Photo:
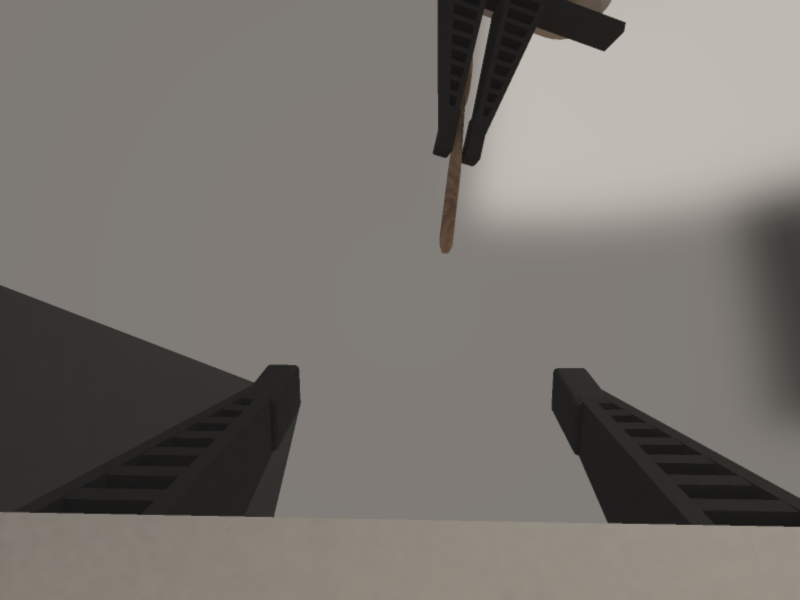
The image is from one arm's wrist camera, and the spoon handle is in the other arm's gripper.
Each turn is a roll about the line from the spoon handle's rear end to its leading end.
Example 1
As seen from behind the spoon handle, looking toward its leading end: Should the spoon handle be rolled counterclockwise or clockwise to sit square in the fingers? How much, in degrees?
counterclockwise, 18°
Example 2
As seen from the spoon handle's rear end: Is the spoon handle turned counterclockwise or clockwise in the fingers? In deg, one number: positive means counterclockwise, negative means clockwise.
-18
